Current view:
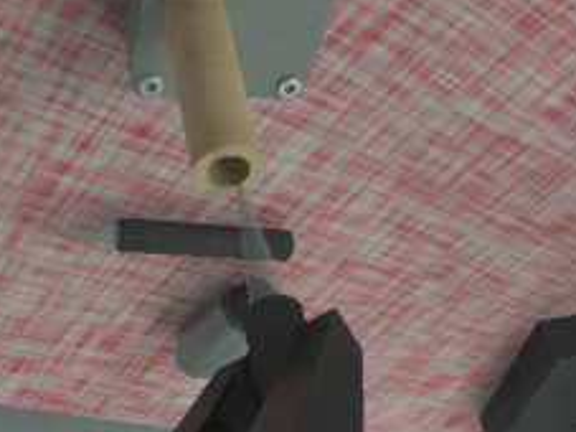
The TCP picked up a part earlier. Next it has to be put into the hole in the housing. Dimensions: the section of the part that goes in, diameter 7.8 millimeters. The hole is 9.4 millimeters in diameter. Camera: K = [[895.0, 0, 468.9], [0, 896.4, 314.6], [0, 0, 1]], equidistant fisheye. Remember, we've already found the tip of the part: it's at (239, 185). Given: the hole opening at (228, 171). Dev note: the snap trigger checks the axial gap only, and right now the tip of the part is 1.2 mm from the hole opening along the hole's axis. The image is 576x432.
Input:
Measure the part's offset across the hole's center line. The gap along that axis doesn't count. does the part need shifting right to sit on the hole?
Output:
no

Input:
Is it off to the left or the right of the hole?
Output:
right

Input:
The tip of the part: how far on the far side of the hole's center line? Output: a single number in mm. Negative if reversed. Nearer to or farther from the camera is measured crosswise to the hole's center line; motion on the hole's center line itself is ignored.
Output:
4

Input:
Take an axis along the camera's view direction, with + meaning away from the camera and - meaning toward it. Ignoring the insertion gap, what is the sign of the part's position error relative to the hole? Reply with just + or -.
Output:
+
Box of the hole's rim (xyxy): [206, 155, 250, 187]
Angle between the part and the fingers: 40°
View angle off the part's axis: 49°
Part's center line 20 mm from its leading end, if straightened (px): (258, 261)
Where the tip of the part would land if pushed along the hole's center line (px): (238, 181)
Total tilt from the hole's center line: 0°
